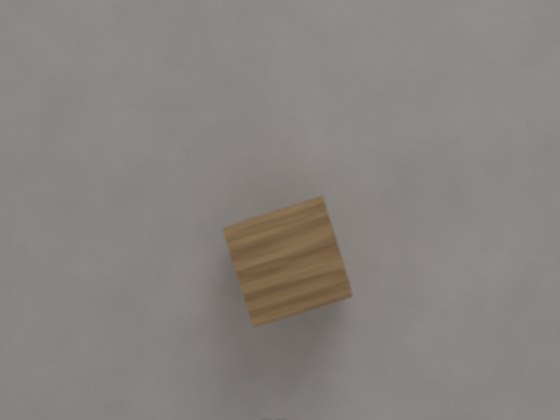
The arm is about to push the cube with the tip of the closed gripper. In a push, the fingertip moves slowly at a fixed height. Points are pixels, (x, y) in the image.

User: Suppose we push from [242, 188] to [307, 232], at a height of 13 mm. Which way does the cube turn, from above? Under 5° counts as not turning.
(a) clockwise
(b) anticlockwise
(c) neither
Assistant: a
